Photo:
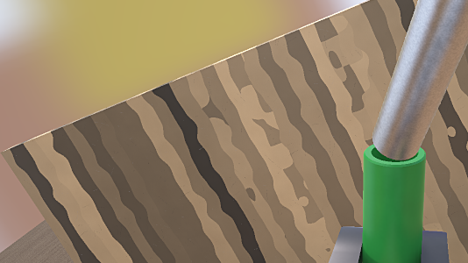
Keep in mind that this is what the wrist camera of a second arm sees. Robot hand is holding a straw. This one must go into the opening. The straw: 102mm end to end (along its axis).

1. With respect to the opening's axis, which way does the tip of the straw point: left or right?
Left
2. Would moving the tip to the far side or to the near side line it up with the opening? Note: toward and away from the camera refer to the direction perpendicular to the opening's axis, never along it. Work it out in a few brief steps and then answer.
Tip at (396, 139), opening at (394, 152)
Gap along the axis ≈ 10.6 mm
Pushed straight in, it lands at (395, 185)
Its miss has a component of 32.6 px to the near side
Scale that way ≈ 1.83 px/mm
Offset = 32.6 / 1.83 = 17.8 mm
Answer: Far side
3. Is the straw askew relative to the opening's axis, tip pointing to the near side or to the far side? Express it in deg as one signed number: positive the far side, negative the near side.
30
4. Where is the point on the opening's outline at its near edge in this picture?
(394, 162)
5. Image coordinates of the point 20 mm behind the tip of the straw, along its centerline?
(422, 74)
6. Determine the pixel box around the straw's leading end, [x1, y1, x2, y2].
[372, 120, 420, 160]
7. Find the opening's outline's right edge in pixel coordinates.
(418, 152)
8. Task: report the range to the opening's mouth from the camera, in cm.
12.9 cm
